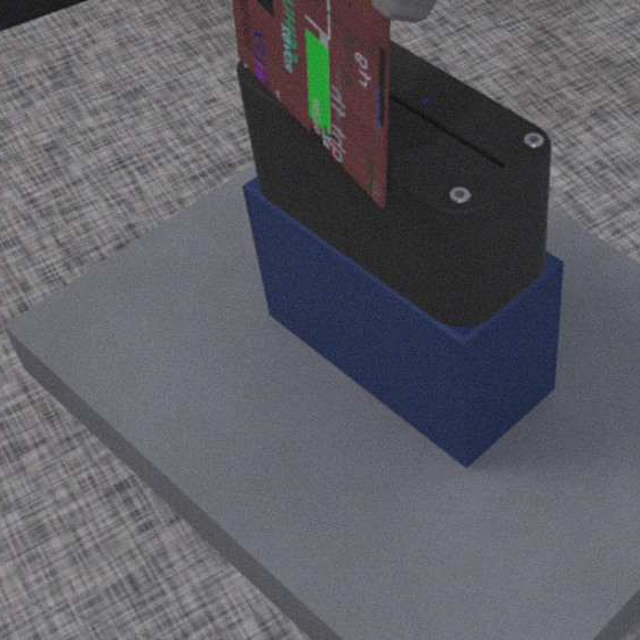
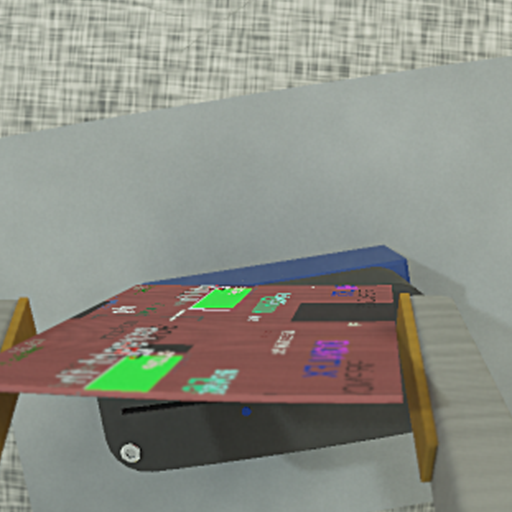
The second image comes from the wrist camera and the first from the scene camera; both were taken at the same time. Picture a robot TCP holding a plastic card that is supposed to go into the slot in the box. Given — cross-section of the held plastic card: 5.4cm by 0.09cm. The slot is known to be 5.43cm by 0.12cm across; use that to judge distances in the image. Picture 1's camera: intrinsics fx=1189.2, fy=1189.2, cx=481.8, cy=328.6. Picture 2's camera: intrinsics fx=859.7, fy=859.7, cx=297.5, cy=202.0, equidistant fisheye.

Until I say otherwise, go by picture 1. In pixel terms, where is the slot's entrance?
[413, 110]

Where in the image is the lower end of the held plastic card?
[308, 128]

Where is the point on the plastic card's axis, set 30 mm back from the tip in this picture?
[303, 16]

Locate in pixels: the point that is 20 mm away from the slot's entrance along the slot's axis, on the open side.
[409, 35]

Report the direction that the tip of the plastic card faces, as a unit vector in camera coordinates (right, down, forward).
[-0.08, 0.58, 0.81]

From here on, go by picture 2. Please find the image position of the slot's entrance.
[243, 395]

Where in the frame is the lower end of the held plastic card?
[261, 287]

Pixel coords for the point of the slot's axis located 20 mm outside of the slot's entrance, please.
[239, 419]

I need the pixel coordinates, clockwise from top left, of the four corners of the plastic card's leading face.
[143, 284], [384, 285], [384, 289], [143, 288]

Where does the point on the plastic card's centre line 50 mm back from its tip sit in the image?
[217, 334]

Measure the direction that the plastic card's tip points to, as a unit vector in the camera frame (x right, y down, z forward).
[0.09, -0.04, 0.99]

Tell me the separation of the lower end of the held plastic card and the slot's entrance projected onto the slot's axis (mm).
5 mm

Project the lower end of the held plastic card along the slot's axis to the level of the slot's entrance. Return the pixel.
[262, 284]

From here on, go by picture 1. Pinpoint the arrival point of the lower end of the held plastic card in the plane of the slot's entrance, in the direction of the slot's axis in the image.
[311, 145]

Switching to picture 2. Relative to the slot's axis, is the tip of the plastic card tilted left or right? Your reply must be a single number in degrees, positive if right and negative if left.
7

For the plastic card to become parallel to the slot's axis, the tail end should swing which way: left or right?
Right

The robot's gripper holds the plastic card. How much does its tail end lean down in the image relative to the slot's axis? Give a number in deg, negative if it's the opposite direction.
1

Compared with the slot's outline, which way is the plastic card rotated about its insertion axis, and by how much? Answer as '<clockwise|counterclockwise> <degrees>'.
clockwise 8

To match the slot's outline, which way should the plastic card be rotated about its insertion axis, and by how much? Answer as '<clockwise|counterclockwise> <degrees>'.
counterclockwise 8

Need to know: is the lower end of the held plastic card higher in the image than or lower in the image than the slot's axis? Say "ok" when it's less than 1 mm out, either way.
Higher

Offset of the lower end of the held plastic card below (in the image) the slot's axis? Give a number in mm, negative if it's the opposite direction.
-24

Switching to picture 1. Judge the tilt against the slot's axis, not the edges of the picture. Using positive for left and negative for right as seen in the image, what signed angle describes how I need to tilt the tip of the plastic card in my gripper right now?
-4°

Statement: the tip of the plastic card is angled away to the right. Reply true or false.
false
